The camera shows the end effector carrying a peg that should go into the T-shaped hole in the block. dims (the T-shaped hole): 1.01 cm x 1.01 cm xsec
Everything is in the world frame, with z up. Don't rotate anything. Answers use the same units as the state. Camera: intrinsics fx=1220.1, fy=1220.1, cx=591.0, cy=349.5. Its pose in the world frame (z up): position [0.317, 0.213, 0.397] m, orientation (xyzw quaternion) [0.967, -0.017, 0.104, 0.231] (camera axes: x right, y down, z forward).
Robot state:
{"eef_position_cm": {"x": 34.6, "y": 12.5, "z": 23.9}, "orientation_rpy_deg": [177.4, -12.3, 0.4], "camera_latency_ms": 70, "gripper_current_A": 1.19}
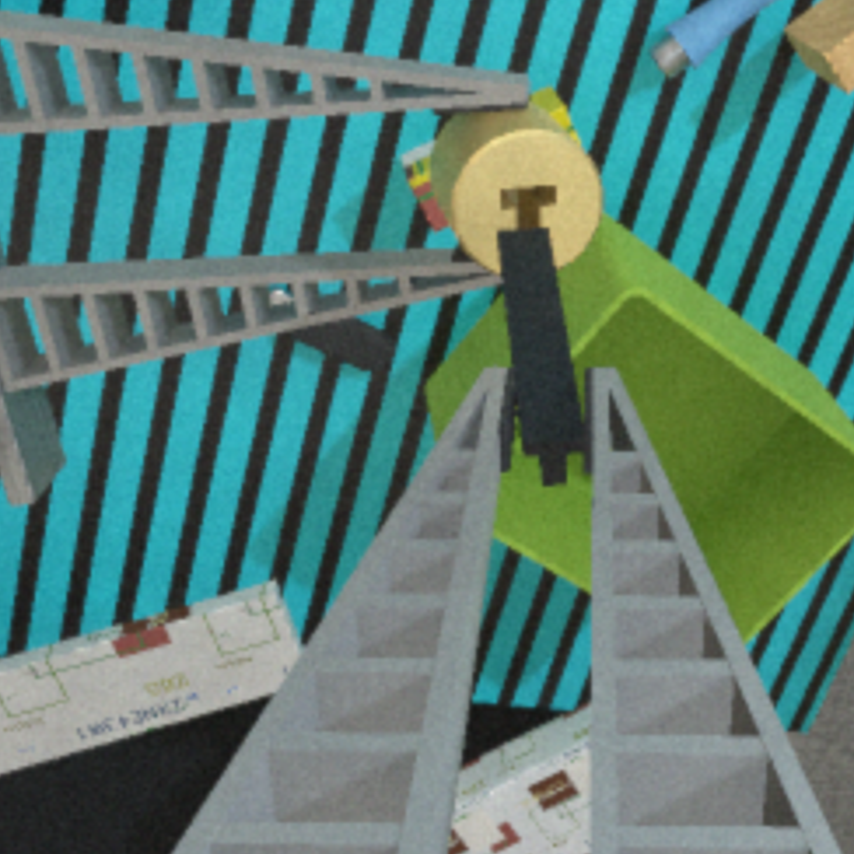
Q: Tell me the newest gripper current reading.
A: 1.19 A
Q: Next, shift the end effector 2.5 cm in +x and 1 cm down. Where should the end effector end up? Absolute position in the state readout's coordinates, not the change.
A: {"x": 37.1, "y": 12.5, "z": 22.9}
